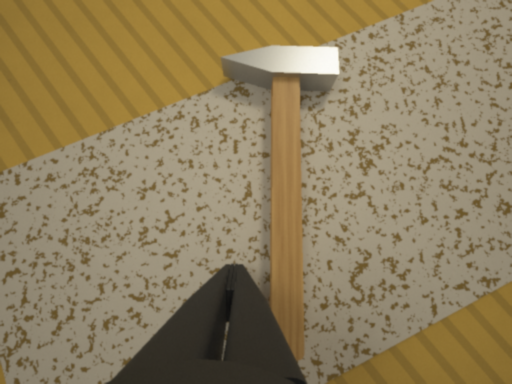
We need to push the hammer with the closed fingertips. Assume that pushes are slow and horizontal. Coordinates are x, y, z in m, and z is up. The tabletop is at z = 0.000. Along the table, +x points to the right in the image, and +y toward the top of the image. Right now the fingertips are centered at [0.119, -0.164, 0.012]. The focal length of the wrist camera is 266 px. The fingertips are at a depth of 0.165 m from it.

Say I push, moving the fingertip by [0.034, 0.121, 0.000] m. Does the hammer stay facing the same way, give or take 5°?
No
